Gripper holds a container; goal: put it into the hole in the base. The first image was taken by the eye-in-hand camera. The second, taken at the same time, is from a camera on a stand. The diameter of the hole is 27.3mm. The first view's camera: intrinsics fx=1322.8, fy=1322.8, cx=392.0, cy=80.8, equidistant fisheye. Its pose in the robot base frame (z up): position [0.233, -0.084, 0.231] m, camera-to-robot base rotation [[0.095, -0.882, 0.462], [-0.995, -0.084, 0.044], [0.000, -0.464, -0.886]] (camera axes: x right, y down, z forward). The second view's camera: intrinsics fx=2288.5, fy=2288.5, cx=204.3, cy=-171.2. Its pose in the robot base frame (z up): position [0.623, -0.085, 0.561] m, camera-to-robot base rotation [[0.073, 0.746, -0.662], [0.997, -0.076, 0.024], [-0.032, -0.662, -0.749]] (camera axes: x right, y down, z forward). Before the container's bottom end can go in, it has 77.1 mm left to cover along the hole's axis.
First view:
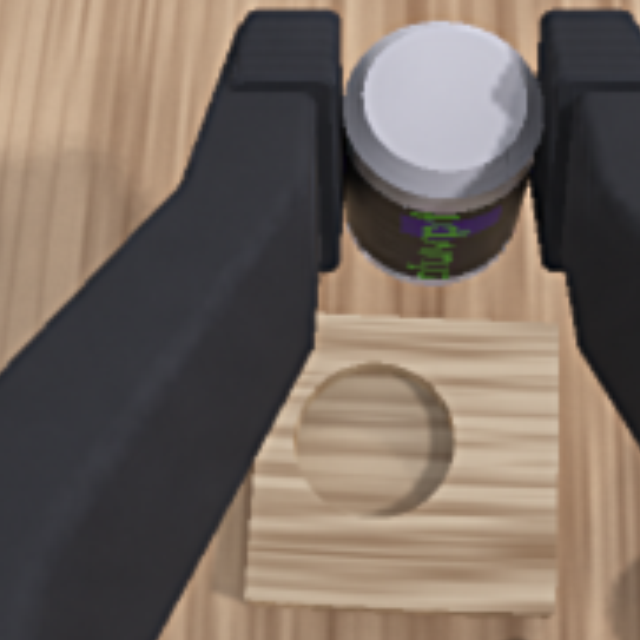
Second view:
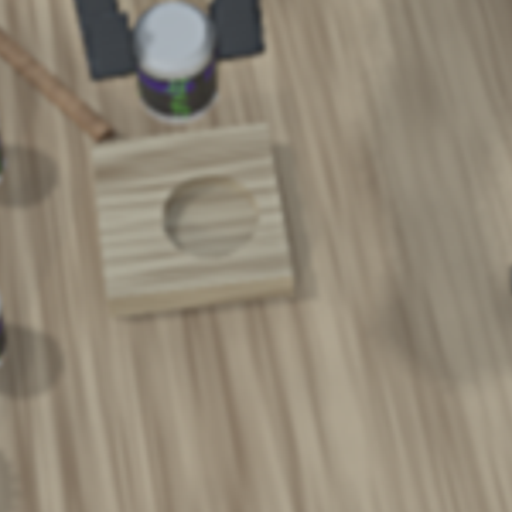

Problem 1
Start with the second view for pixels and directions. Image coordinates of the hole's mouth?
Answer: [210, 215]
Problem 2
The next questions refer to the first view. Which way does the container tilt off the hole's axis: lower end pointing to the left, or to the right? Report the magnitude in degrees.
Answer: 1.8° left
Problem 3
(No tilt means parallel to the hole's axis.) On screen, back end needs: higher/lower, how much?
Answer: Lower, 2.4°
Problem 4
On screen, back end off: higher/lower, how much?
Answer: Higher, 2.4°
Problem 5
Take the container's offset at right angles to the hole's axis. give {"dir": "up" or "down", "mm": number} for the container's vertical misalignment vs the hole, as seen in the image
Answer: {"dir": "up", "mm": 11}
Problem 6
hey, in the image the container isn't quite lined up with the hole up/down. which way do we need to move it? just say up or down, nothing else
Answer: down
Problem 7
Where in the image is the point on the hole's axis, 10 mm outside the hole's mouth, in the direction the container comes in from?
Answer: [373, 426]
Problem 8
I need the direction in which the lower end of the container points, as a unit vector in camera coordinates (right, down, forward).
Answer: [-0.03, 0.50, 0.86]
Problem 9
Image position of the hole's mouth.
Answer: [374, 439]
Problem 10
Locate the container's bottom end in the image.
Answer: [429, 211]
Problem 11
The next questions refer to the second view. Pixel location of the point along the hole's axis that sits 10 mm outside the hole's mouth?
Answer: [209, 196]
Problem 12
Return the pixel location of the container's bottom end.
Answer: [179, 92]
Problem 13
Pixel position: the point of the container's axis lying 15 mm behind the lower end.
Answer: [175, 59]
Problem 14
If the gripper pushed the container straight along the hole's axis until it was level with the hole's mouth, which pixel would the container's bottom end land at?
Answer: [190, 252]
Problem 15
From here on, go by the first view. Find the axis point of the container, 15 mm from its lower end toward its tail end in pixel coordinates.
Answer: [437, 153]
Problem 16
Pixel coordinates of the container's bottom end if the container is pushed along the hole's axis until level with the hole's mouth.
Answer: [418, 379]
